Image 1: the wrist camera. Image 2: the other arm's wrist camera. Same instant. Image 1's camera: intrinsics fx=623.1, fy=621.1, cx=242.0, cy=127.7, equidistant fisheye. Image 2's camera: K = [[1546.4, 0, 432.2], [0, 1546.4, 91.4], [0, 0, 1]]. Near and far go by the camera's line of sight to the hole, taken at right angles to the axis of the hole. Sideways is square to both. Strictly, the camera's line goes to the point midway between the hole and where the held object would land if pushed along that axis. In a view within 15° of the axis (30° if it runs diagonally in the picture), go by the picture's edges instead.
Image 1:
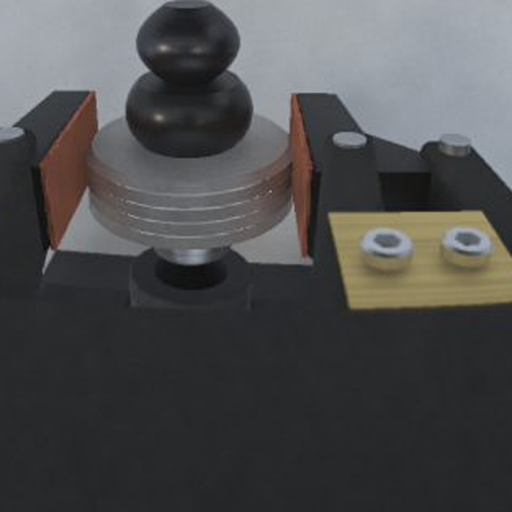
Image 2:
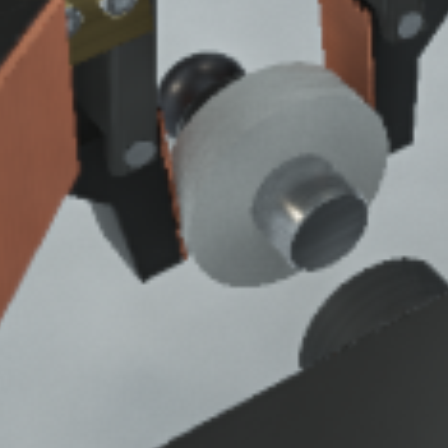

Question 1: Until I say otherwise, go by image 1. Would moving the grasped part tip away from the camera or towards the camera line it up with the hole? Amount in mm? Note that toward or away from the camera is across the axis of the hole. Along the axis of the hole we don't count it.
away, 9.5 mm
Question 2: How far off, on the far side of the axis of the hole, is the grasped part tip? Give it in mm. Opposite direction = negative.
-9.5
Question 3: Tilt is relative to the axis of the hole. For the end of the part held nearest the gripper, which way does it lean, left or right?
left
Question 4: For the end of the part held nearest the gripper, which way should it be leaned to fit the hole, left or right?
right
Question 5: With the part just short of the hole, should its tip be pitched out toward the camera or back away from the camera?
Out toward the camera
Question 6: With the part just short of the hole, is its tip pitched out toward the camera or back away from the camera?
Back away from the camera
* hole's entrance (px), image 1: (191, 269)
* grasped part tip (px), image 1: (192, 243)
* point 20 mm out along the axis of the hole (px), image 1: (192, 183)
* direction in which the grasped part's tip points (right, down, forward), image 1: [-0.01, 0.93, 0.37]
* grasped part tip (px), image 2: (329, 233)
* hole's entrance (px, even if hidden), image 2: (371, 325)
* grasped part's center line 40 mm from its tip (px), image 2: (198, 94)
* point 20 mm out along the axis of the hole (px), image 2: (304, 248)
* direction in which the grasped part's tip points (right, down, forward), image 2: [0.59, 0.53, -0.60]
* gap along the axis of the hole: 12.0 mm
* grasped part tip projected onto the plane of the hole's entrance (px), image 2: (371, 280)
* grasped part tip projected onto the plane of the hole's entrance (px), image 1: (191, 295)
